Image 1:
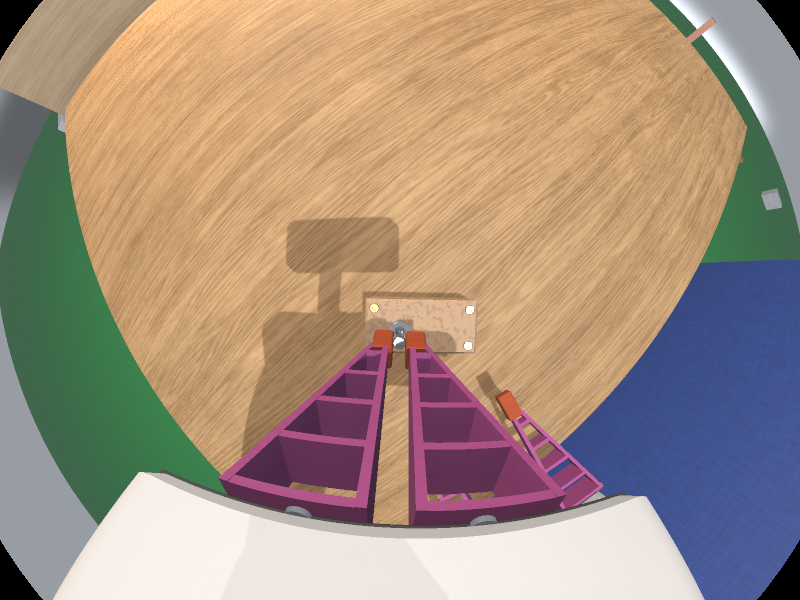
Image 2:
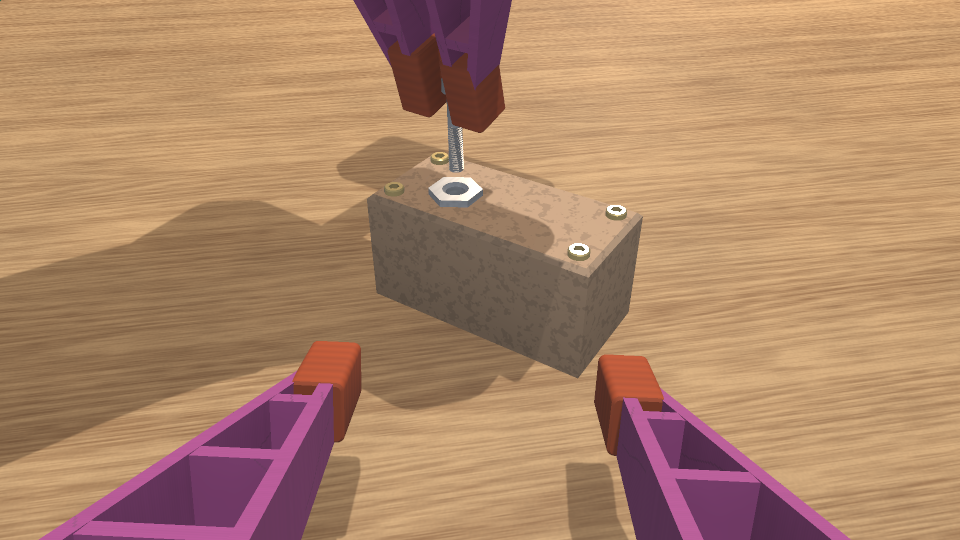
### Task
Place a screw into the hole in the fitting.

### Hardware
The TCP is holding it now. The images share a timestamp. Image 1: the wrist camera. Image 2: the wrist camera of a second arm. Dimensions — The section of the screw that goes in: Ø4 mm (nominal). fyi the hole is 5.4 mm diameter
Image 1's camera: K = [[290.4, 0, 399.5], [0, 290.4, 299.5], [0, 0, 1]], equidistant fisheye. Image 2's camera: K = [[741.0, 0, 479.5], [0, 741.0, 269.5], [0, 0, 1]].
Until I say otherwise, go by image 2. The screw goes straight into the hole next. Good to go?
Yes. It's lined up and straight, so slide it straight in.
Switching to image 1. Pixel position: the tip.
[400, 334]
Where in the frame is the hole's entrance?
[399, 332]
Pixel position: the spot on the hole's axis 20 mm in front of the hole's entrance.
[399, 338]
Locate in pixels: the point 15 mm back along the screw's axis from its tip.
[399, 339]
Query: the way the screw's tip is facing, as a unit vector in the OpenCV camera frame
[0.02, -0.05, 1.00]
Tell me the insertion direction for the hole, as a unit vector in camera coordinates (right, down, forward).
[0.01, -0.05, 1.00]
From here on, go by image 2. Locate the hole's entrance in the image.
[455, 188]
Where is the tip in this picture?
[456, 169]
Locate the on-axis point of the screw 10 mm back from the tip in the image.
[455, 135]
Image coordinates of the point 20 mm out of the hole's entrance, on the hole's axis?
[453, 120]
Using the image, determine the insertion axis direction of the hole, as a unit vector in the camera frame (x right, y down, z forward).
[0.00, 0.81, 0.59]
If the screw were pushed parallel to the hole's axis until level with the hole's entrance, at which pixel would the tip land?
[456, 188]
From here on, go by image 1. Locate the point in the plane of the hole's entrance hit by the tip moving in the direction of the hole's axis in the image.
[400, 332]
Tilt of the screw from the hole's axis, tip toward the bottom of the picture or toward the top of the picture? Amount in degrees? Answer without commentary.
0°
